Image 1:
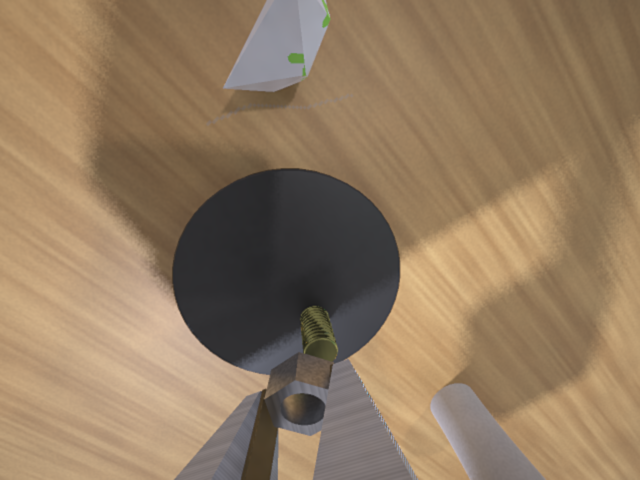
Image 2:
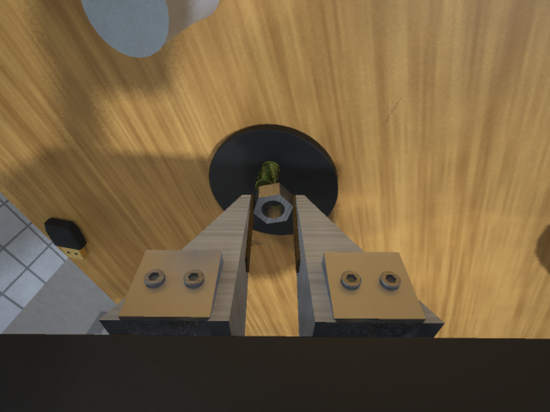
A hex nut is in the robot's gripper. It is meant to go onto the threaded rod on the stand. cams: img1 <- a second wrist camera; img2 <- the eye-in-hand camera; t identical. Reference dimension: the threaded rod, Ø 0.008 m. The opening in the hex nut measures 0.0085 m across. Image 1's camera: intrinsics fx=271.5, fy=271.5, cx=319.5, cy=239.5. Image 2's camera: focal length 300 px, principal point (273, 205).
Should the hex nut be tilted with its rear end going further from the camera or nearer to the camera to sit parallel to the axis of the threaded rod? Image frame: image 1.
nearer
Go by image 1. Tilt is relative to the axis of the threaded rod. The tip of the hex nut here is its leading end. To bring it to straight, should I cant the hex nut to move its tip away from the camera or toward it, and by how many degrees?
Tip away from the camera, 3°
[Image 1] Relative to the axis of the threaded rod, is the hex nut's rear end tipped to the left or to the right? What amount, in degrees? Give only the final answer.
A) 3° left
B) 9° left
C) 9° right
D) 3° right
B
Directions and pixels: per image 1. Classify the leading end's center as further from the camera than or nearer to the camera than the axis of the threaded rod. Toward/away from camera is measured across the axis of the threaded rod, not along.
further
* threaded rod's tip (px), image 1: (321, 353)
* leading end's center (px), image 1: (305, 378)
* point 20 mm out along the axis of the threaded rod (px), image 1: (338, 444)
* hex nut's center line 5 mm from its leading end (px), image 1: (304, 400)
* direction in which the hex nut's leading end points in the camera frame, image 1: [0.02, -0.37, 0.93]
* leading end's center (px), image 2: (273, 197)
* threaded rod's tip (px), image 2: (264, 188)
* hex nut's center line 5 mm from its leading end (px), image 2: (273, 206)
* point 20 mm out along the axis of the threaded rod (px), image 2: (253, 223)
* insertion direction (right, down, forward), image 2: [0.17, -0.64, 0.75]
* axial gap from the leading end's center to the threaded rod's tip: 0.5 cm
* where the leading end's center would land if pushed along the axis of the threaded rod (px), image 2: (275, 189)
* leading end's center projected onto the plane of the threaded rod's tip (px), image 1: (304, 361)
